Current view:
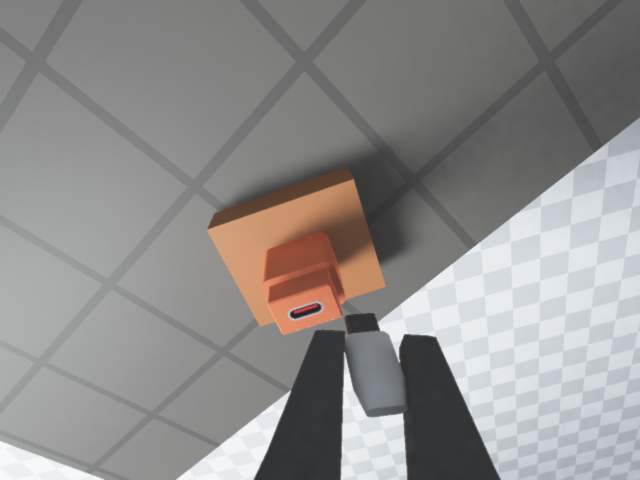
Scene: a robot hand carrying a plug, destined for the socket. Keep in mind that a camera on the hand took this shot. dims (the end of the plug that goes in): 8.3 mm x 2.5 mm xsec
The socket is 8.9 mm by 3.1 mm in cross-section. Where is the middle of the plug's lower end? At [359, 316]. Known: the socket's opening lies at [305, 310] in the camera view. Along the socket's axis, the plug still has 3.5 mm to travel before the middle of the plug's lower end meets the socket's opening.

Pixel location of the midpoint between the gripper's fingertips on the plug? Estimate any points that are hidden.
[373, 339]
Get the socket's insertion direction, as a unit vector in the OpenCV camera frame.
[-0.08, -0.46, 0.88]
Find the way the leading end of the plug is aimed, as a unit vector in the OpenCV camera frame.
[-0.13, -0.60, 0.79]
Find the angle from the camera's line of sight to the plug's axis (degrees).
51°
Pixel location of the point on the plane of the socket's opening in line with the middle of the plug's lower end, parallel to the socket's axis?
[357, 307]
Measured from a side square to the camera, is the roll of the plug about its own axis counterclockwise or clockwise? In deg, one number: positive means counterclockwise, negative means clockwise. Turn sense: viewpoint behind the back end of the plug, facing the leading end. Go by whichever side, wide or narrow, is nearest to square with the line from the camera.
-16
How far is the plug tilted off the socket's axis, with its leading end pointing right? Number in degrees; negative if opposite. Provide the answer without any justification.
-2
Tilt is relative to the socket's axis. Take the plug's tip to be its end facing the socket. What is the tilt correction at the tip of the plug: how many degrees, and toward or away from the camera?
10° away from the camera
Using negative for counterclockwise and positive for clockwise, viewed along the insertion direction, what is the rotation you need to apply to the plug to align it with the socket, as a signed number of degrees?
-19°
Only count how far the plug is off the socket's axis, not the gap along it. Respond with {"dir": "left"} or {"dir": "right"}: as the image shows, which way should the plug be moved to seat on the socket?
{"dir": "left"}
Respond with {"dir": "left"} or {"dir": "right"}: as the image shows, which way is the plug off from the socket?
{"dir": "right"}
